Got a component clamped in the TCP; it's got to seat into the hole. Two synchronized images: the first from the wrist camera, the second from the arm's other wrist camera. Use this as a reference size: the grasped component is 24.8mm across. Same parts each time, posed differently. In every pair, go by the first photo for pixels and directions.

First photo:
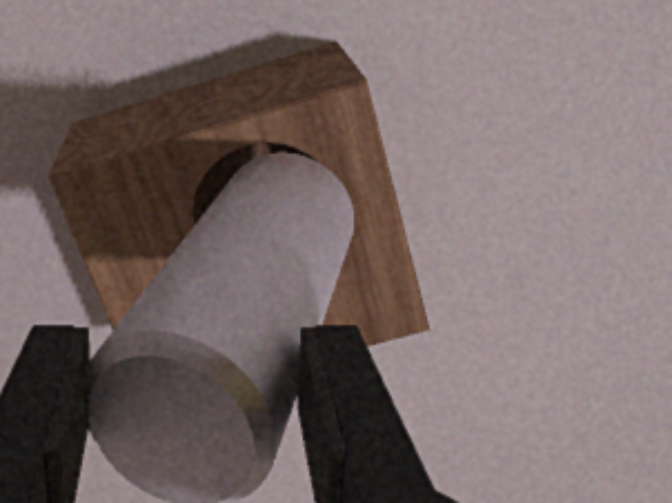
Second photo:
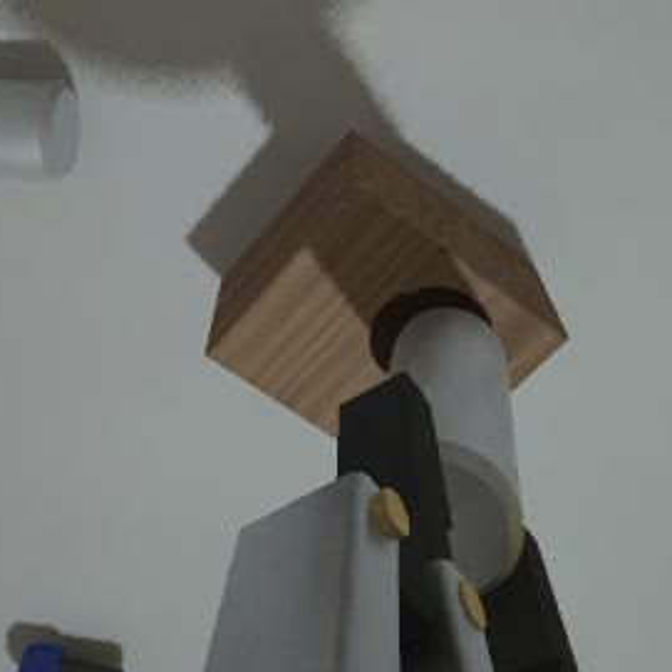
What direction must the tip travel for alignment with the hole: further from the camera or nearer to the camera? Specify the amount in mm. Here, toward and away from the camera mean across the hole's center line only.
further, 0.7 mm
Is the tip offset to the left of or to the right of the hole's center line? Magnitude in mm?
right, 4.5 mm
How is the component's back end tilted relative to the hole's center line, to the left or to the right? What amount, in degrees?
left, 19°
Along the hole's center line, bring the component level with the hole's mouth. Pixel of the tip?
[287, 202]

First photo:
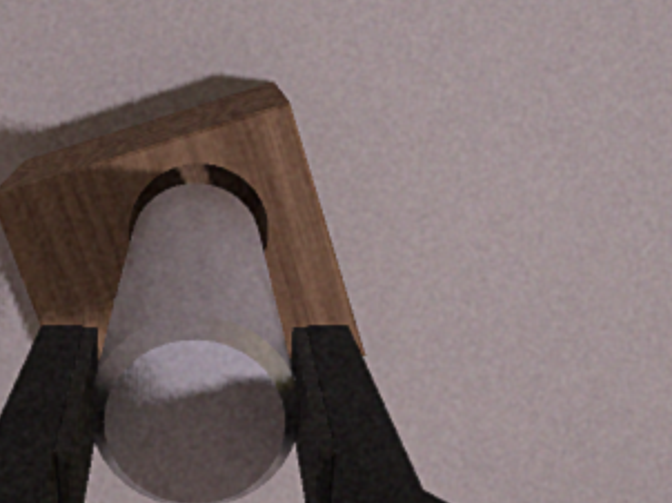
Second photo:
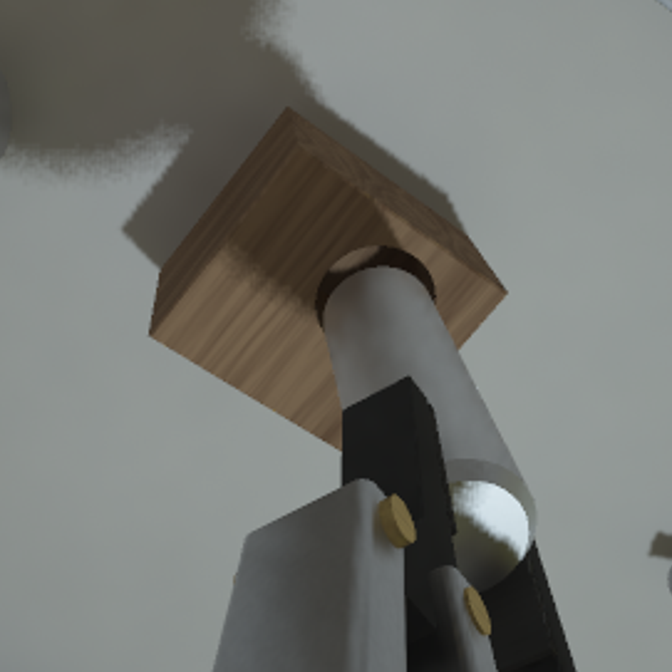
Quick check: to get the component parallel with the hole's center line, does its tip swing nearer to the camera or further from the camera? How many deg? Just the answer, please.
0°
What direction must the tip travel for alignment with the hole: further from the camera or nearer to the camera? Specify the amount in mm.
nearer, 0.5 mm
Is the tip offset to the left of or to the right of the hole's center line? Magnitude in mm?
left, 0.6 mm
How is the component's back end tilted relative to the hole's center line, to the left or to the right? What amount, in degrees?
0°
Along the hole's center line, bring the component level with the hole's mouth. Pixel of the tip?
[195, 233]

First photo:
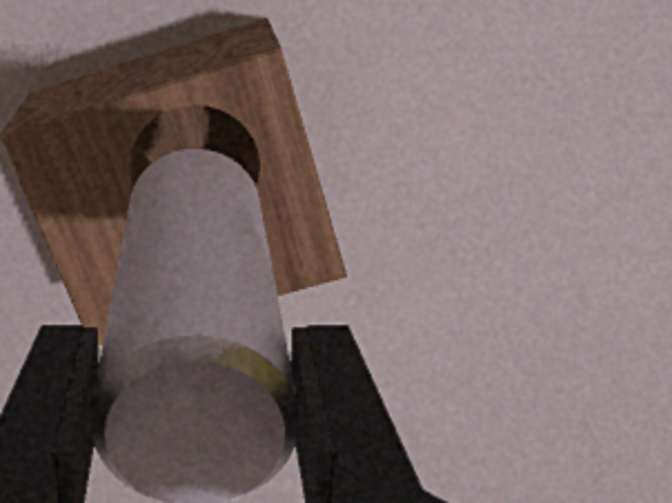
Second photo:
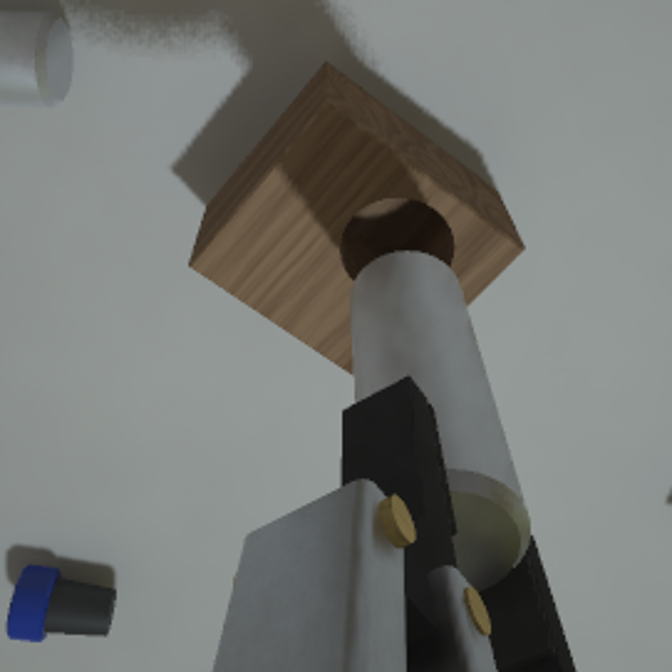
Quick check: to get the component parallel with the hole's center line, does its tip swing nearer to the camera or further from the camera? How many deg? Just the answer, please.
0°
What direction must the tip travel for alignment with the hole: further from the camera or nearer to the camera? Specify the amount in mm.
0.0 mm
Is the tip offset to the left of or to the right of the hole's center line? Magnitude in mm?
0.0 mm
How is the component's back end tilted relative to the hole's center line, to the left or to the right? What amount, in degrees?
0°
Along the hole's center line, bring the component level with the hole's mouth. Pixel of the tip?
[194, 167]

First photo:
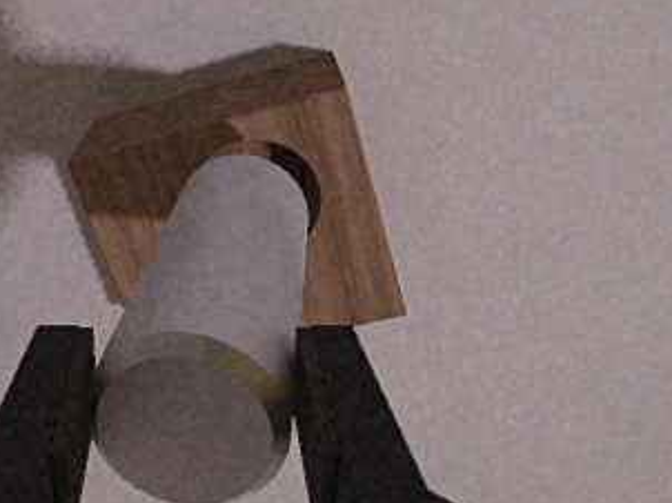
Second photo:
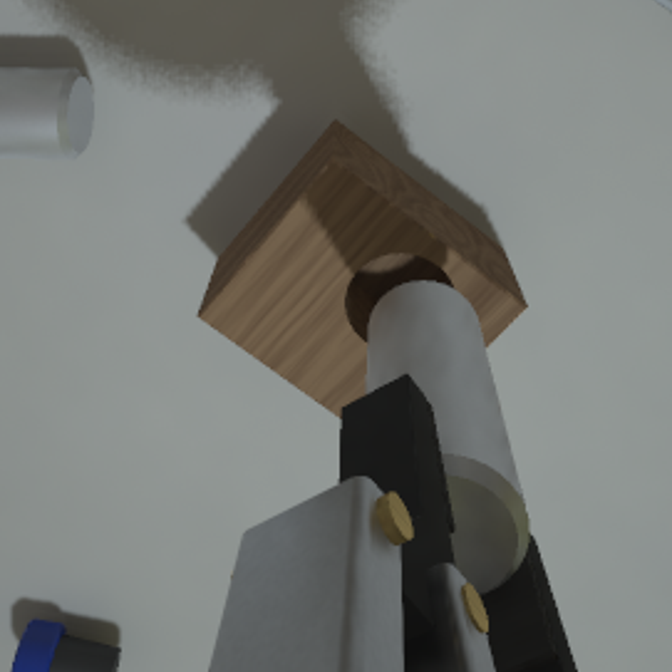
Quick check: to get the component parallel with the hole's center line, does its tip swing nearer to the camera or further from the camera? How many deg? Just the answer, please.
nearer, 1°
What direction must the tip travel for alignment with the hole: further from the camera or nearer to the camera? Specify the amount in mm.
further, 6.3 mm
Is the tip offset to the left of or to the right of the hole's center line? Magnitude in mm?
left, 2.5 mm
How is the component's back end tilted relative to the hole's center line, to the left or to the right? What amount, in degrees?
left, 5°
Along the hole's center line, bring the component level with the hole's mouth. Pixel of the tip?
[245, 173]

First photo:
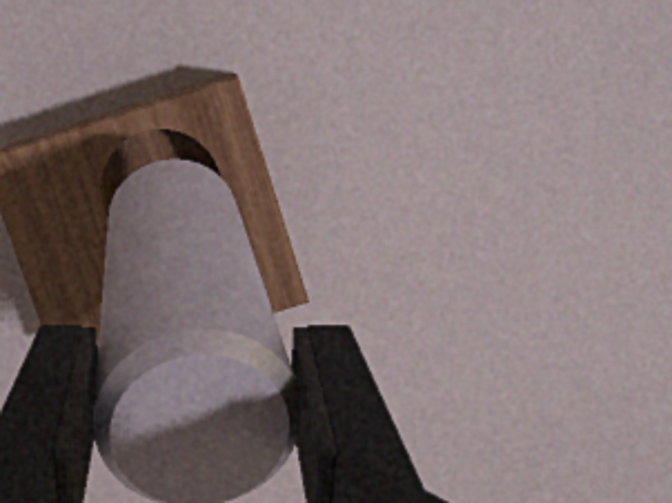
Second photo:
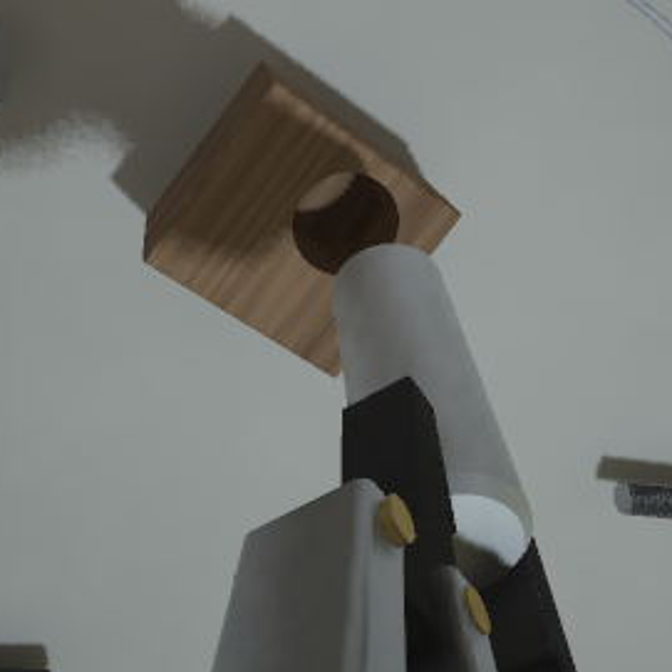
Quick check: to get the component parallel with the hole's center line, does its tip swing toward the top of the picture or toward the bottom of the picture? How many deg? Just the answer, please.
down, 11°
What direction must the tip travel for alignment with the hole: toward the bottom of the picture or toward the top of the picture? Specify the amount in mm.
down, 0.2 mm
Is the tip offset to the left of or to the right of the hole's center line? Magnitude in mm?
right, 3.6 mm
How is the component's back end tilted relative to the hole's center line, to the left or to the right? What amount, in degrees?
right, 4°
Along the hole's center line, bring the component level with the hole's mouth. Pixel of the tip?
[176, 188]
